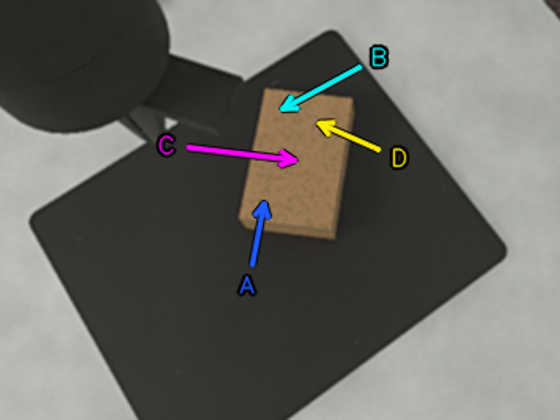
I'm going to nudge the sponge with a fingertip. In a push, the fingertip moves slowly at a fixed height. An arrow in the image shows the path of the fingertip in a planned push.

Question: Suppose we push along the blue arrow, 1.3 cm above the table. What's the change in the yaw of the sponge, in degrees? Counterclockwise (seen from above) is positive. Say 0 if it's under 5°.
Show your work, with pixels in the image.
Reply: The push goes from [252, 264] to [264, 203].
In the image, it goes mostly up.
The center of mass is at [299, 163].
The push's line passes left of the center of mass.
Pushing up, left of the center of mass, turns it clockwise.
Answer: -9
